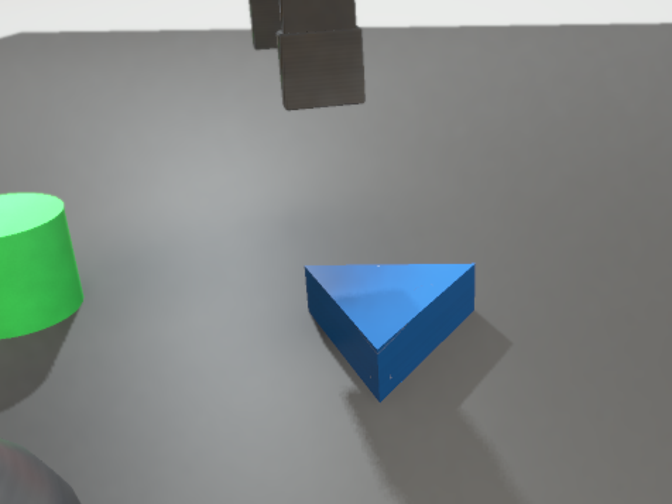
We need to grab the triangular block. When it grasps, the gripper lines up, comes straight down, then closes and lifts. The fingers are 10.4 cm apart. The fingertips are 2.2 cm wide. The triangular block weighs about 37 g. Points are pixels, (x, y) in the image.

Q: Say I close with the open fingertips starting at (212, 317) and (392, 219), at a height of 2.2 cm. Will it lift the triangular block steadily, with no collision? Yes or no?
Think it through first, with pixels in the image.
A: Way in: clear.
Between the pads: nothing. They close 0.2 cm short of it.
Answer: No
